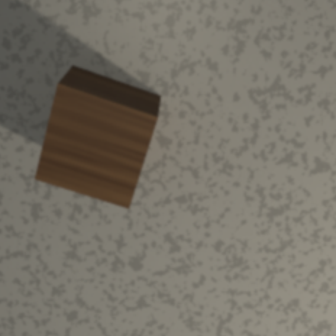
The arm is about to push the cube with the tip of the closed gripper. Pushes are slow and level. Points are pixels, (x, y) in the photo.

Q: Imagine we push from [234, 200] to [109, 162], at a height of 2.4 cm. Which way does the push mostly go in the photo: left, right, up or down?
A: left

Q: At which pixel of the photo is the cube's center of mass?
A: [100, 135]

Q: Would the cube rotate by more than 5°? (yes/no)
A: yes
